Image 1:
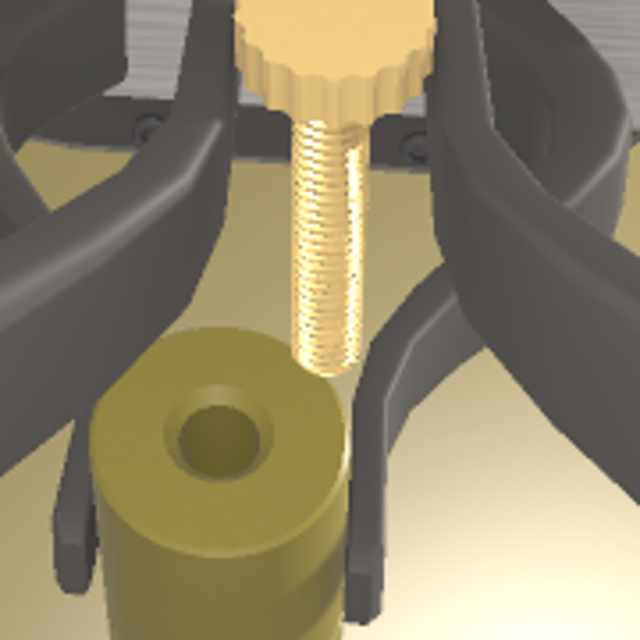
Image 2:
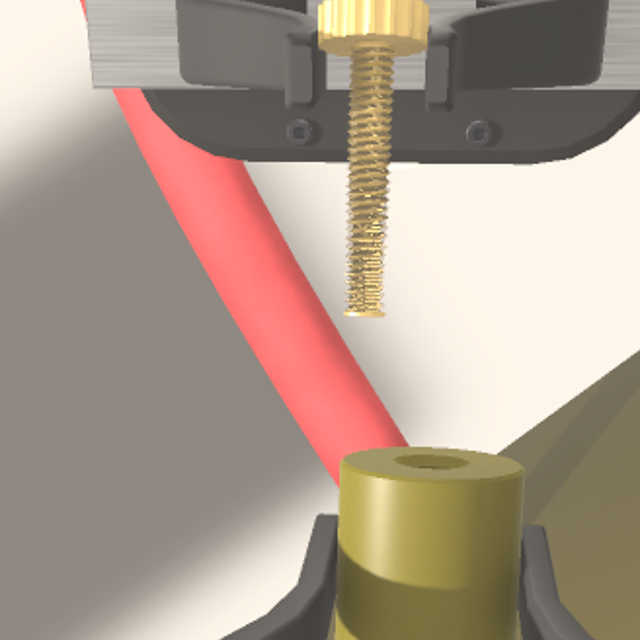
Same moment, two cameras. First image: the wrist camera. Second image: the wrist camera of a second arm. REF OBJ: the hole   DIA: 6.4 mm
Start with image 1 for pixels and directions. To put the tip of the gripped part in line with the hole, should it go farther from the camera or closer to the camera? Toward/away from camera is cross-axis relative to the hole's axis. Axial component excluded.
Farther
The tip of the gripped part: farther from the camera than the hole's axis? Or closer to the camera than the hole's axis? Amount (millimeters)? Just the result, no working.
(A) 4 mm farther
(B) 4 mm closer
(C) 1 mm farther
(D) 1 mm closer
B
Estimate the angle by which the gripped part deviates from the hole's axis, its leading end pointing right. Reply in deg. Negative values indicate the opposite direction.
0
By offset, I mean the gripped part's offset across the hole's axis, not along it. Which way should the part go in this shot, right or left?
It should go left.
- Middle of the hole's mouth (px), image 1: [218, 432]
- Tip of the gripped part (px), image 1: [325, 348]
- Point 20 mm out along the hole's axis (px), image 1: [213, 267]
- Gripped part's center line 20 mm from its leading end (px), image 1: [330, 156]
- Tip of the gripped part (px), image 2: [364, 316]
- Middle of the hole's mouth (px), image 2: [431, 461]
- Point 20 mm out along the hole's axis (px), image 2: [439, 279]
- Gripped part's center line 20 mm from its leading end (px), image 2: [369, 133]
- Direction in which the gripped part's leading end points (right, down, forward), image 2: [-0.02, 0.99, 0.14]
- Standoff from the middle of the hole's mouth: 16 mm
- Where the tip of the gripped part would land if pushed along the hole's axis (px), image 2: [360, 453]
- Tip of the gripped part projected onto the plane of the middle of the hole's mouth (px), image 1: [322, 476]
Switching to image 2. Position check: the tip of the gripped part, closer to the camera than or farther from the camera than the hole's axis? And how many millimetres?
3 mm farther
